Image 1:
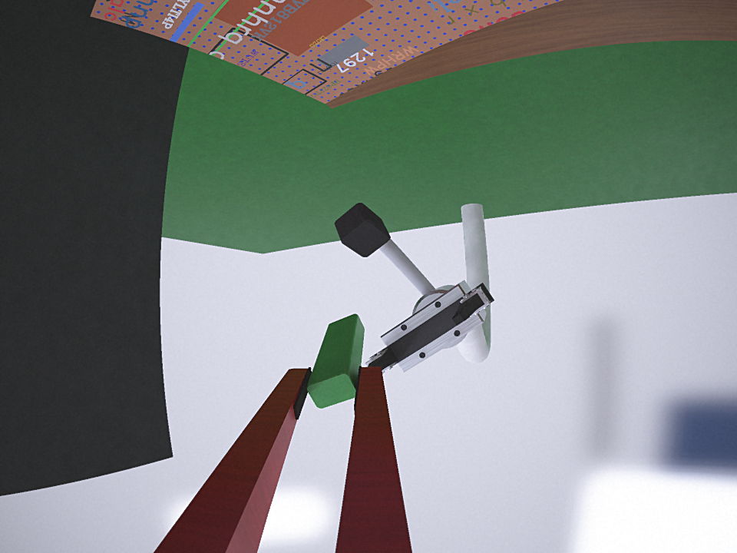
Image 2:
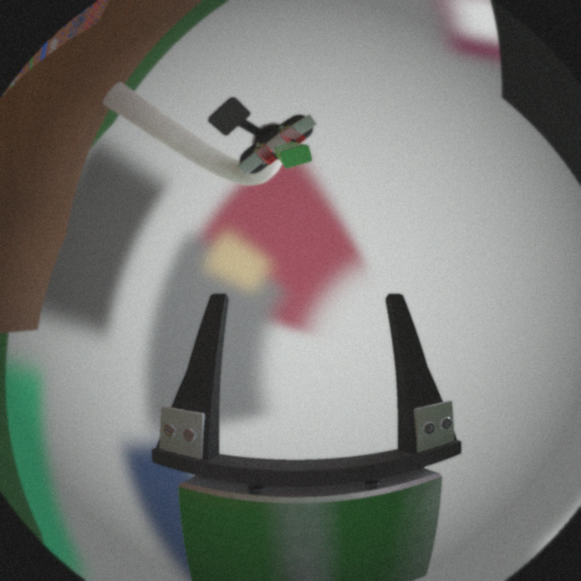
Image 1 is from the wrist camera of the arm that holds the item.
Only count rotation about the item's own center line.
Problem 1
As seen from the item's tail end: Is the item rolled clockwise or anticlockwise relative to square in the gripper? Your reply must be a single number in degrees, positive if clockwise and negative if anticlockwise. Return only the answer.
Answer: -20
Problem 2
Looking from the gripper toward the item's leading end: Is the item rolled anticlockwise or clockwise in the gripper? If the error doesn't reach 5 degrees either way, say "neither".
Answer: Anticlockwise
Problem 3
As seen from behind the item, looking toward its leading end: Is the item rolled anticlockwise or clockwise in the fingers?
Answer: Anticlockwise
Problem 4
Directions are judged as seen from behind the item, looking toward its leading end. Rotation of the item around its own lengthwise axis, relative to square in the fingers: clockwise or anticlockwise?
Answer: Anticlockwise
